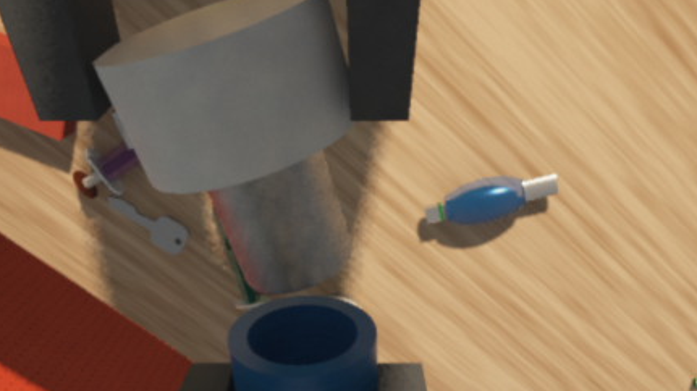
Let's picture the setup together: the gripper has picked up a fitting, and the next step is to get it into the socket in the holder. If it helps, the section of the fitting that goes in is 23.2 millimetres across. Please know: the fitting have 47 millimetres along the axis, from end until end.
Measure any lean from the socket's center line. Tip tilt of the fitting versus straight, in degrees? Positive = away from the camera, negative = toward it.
-2°

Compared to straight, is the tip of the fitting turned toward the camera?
Yes

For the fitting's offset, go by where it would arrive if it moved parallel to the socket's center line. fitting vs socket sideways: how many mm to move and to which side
1 mm, left

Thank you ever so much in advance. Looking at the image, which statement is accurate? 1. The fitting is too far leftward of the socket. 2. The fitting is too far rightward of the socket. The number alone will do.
2

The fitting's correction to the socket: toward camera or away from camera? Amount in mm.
Toward camera, 6 mm.

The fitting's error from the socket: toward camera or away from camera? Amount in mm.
Away from camera, 6 mm.

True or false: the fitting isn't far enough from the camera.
False

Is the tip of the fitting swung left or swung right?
It's swung right.

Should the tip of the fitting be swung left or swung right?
It should be swung left.
